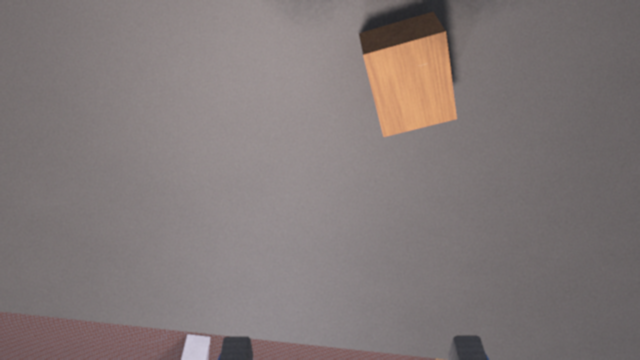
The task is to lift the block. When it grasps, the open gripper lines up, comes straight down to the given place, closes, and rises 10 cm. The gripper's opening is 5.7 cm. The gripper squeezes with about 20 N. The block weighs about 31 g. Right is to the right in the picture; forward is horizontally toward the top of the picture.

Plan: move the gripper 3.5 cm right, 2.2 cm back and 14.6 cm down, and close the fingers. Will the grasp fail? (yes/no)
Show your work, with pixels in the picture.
Open fingertips: (344, 135) and (444, 135)
Their height above the table: 1.3 cm
Way in: clear.
Between the pads: nothing. They close 0.5 cm to the side of it.
Answer: yes

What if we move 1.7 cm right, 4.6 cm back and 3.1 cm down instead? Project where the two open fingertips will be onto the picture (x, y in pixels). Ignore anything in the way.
(312, 339) and (453, 338)
